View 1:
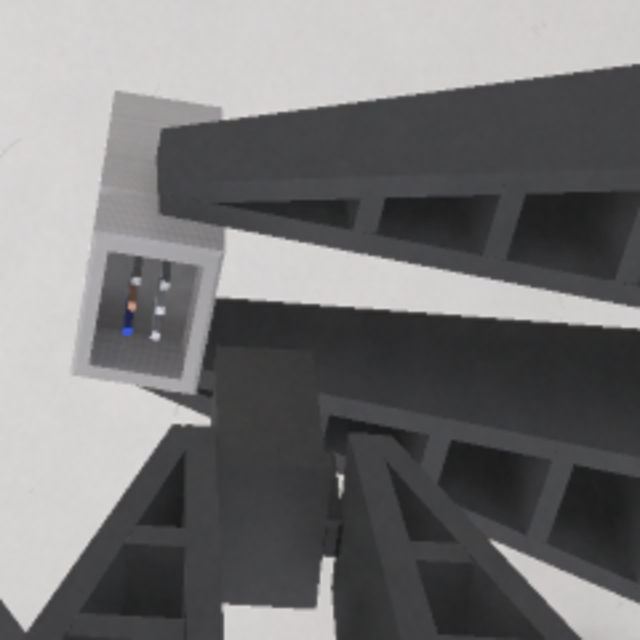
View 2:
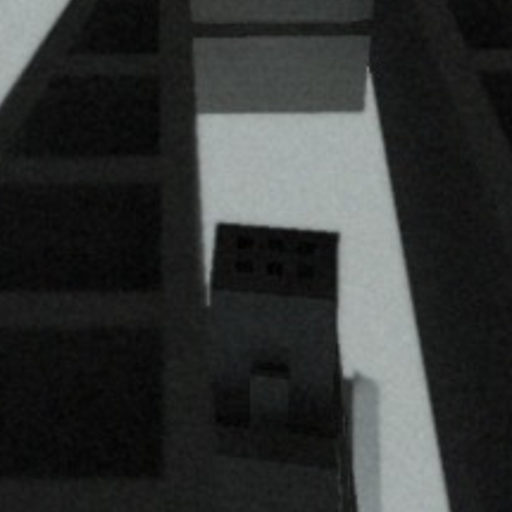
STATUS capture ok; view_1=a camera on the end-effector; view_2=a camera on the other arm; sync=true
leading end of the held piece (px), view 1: (259, 404)
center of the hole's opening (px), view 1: (145, 316)
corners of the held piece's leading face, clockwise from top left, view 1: (216, 343), (312, 349), (301, 462), (208, 457)
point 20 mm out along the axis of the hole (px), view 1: (136, 440)
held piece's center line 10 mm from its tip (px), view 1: (263, 473)
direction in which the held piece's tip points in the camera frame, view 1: [0.08, -0.48, 0.87]
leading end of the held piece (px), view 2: (275, 257)
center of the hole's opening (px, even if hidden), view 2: (270, 72)
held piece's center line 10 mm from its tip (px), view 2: (272, 339)
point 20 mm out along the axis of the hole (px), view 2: (264, 241)
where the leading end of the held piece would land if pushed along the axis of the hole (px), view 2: (279, 151)
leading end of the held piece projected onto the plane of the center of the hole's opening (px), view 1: (255, 334)
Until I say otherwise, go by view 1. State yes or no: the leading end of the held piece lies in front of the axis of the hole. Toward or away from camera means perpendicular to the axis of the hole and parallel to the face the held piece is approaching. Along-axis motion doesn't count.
no
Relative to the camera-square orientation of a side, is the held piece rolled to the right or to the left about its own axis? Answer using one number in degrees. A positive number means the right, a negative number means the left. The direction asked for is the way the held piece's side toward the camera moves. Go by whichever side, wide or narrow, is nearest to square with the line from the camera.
7
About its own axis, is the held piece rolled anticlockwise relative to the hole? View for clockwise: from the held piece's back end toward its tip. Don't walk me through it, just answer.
yes
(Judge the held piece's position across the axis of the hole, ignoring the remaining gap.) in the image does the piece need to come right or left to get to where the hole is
left
